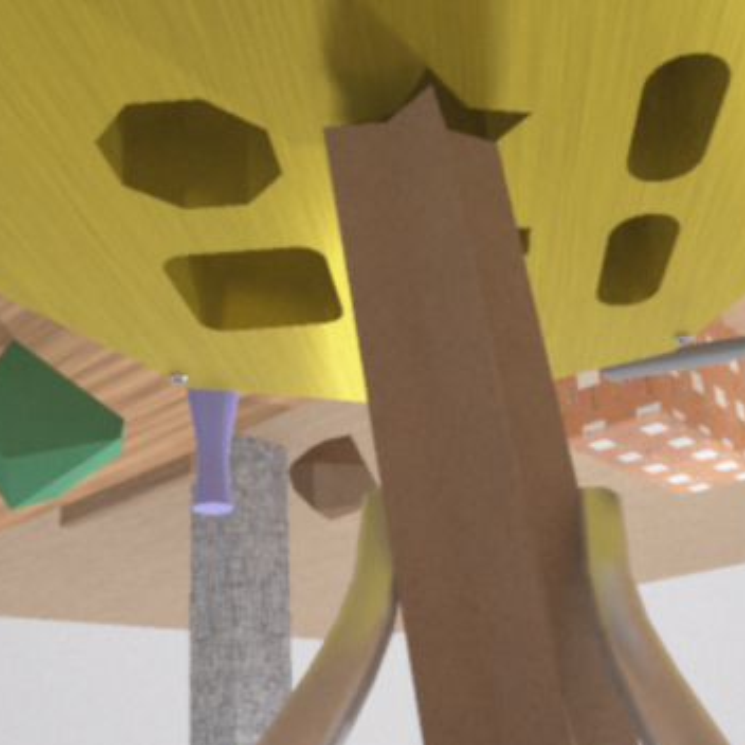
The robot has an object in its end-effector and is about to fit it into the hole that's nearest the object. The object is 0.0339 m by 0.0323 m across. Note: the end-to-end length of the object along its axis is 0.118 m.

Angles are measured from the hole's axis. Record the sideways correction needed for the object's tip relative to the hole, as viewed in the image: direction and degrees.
Right, 6°
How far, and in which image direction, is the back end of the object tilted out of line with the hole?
6° to the right
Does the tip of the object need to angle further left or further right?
Further right
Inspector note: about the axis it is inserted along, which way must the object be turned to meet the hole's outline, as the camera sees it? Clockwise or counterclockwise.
counterclockwise
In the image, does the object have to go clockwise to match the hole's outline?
No.
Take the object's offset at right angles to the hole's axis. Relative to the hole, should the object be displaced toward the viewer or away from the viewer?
Away from the viewer
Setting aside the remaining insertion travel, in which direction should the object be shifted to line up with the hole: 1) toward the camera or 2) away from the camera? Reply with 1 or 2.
2
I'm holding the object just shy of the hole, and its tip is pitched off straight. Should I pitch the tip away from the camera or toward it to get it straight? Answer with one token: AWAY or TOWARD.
TOWARD
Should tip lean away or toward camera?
toward
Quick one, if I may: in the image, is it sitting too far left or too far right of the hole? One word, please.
left
